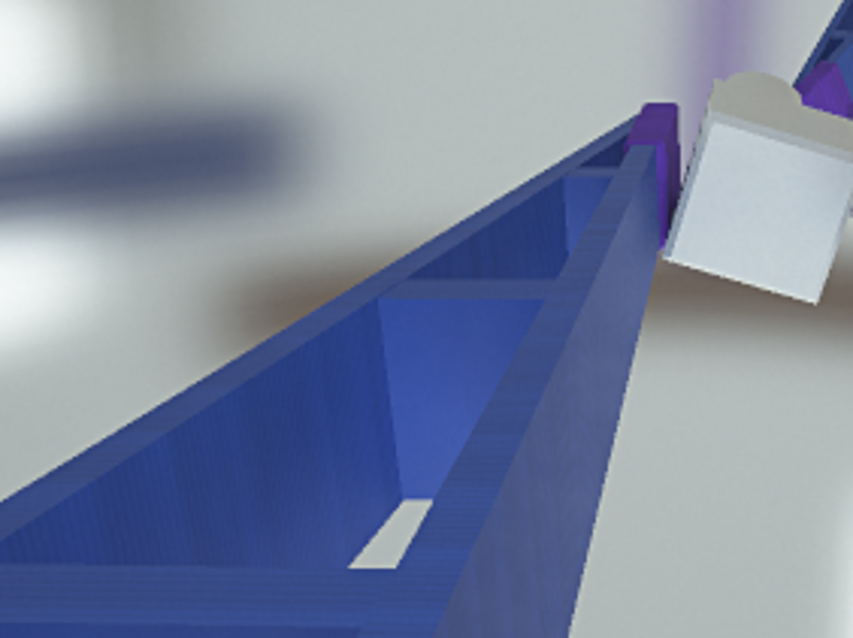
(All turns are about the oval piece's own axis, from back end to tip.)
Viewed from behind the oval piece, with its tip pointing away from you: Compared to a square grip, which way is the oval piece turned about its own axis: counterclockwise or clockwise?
clockwise
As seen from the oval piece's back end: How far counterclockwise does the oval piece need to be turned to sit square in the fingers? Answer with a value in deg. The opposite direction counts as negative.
18
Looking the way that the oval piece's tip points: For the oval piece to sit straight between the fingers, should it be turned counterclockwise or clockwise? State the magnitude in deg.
18° counterclockwise
